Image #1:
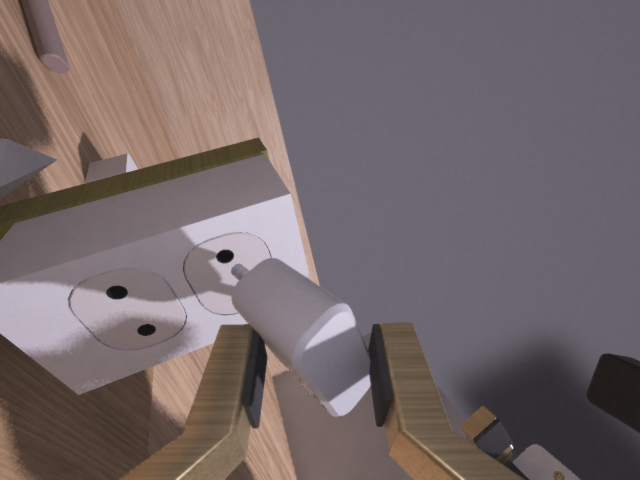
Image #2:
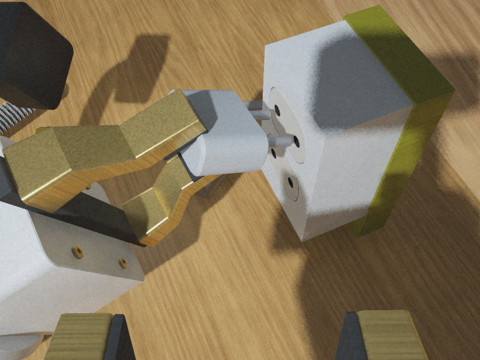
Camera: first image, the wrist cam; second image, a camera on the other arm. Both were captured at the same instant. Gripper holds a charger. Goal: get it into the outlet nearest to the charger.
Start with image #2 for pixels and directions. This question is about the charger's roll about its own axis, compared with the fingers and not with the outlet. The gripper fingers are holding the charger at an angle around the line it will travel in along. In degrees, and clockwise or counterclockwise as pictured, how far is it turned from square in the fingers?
23.4 degrees, counterclockwise
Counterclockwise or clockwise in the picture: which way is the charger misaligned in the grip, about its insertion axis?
counterclockwise
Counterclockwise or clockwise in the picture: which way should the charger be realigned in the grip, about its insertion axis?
clockwise
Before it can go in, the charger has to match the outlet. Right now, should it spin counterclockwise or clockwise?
clockwise
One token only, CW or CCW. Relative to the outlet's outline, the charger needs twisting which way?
CW
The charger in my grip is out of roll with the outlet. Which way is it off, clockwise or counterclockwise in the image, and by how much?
Counterclockwise, by 10.5°.
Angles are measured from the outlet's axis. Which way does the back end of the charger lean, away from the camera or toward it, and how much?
Toward the camera, 16.7 degrees.
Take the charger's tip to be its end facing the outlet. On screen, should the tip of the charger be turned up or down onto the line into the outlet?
up
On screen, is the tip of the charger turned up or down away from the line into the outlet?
down
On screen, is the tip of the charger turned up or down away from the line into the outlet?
down
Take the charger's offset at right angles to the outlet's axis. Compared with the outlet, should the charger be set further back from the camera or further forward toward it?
Further back
